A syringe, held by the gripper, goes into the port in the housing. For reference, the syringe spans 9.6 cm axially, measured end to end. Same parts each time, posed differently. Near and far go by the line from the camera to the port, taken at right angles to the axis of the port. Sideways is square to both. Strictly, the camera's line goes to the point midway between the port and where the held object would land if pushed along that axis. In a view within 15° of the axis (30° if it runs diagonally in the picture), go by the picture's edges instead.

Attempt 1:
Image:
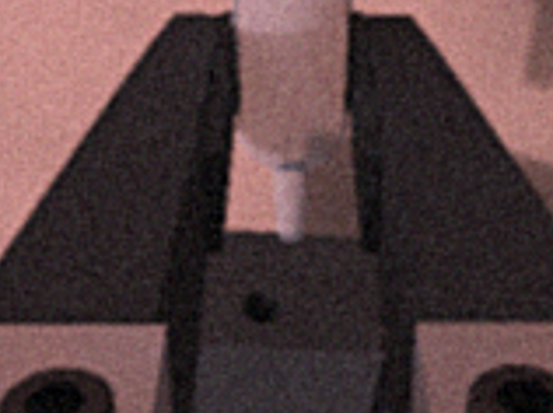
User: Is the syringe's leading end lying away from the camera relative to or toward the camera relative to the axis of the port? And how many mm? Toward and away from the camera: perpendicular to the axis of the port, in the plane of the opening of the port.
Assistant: toward, 1.5 mm

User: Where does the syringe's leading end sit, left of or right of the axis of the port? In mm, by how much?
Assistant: right, 2.3 mm

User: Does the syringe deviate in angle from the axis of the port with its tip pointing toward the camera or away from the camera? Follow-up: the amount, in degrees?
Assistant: away, 3°
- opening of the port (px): (263, 306)
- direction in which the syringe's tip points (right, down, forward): [-0.02, 0.74, 0.67]
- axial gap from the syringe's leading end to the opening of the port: 20.0 mm

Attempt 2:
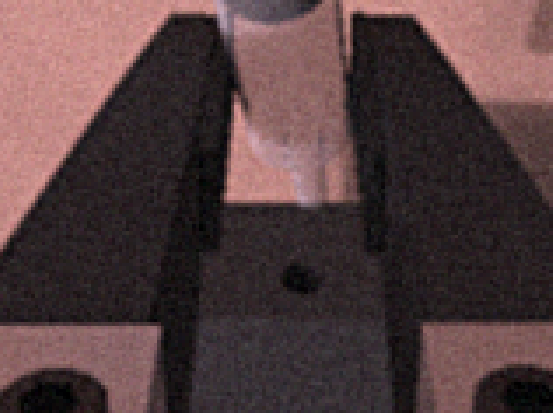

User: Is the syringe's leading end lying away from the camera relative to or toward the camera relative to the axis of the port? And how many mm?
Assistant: away, 2.8 mm

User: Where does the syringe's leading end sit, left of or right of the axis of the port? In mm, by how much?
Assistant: right, 1.2 mm

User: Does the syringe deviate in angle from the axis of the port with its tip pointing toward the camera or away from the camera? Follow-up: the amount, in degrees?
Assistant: away, 13°
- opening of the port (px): (302, 277)
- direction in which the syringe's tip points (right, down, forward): [0.07, 0.58, 0.81]
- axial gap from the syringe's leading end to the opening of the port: 15.0 mm

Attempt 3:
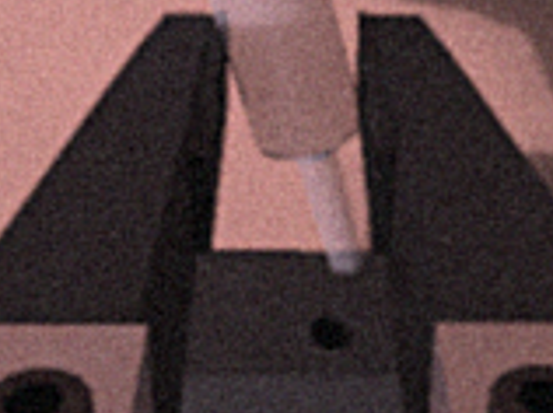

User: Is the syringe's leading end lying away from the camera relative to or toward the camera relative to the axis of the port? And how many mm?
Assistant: away, 2.5 mm

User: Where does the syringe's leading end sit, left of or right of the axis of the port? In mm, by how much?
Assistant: right, 1.3 mm

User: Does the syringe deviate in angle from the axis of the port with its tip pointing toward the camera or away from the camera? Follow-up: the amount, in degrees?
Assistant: toward, 13°
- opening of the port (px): (333, 330)
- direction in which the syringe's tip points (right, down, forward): [0.25, 0.89, 0.37]
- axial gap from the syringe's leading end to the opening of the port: 10.2 mm

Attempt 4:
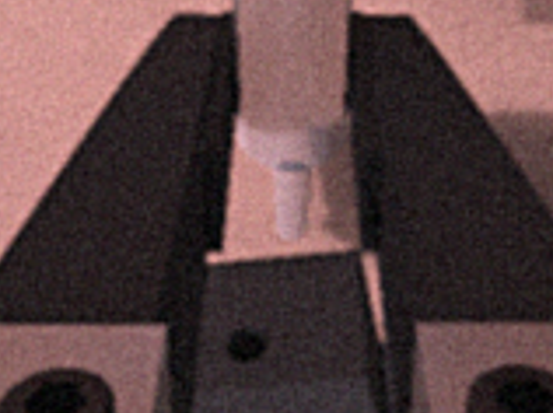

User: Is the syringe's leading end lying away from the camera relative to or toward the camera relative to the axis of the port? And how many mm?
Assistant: away, 0.9 mm

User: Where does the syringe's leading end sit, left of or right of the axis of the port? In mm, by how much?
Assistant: right, 11.3 mm

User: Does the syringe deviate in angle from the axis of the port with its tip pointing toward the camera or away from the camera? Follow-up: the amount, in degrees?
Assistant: toward, 3°
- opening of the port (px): (246, 343)
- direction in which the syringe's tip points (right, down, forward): [-0.02, 0.74, 0.67]
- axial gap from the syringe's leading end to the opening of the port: 23.1 mm

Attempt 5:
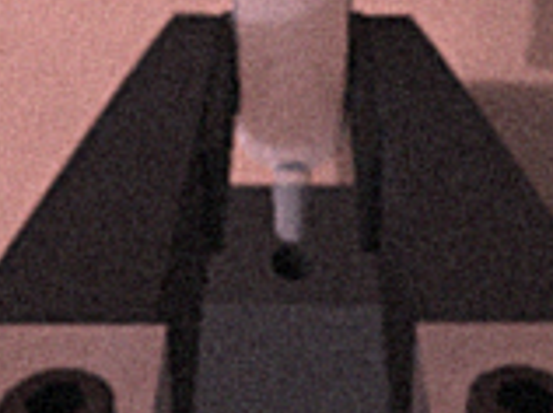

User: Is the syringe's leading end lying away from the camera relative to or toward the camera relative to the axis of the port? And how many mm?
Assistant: 0.0 mm

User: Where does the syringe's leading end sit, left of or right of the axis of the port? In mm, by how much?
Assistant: 0.0 mm

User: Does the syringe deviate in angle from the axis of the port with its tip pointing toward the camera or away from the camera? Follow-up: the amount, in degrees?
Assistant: 0°
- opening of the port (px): (292, 262)
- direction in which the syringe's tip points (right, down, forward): [-0.02, 0.74, 0.67]
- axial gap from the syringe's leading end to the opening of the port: 7.4 mm

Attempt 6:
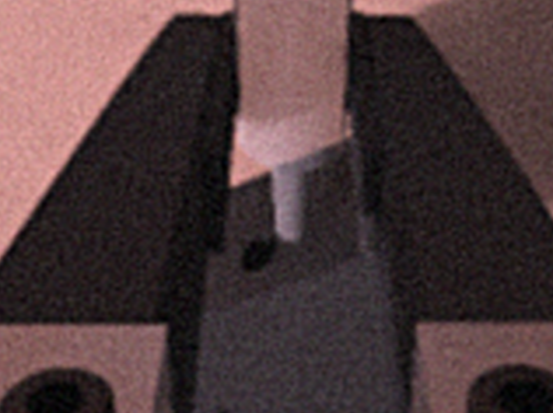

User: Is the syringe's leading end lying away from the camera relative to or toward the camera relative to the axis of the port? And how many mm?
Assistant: toward, 3.4 mm

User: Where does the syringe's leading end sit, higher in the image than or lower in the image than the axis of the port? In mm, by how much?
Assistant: higher, 5.4 mm

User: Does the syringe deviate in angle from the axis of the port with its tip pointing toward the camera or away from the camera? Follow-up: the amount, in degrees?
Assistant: away, 20°
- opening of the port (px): (258, 252)
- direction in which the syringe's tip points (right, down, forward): [-0.02, 0.74, 0.67]
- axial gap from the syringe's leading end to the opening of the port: 1.6 mm

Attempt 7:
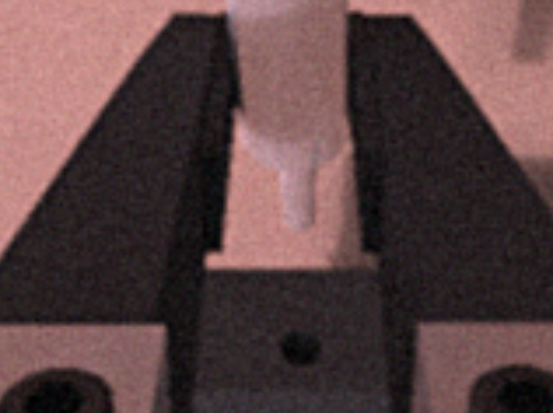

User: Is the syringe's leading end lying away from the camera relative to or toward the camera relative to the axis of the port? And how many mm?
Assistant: away, 4.3 mm

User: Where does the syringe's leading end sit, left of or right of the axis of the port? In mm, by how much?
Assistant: left, 0.3 mm

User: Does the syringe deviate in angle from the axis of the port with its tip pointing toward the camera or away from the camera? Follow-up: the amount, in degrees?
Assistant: away, 2°
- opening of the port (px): (300, 347)
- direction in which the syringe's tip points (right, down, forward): [0.02, 0.70, 0.72]
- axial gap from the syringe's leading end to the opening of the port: 25.1 mm

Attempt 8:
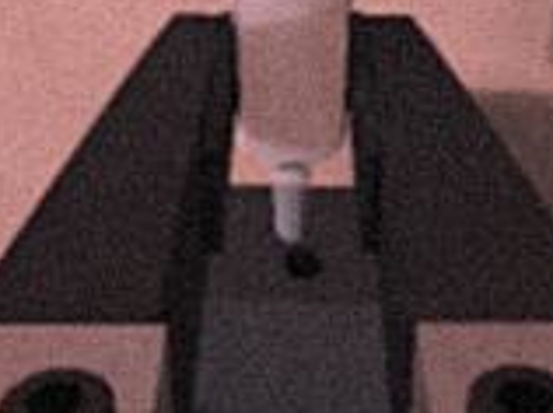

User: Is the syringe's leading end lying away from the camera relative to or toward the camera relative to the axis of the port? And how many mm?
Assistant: toward, 2.3 mm

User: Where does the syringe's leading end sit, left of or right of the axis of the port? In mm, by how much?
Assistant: left, 1.7 mm

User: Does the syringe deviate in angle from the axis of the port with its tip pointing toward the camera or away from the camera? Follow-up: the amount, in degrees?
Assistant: 0°
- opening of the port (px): (304, 262)
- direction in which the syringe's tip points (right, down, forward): [-0.02, 0.74, 0.67]
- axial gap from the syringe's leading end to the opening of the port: 10.5 mm
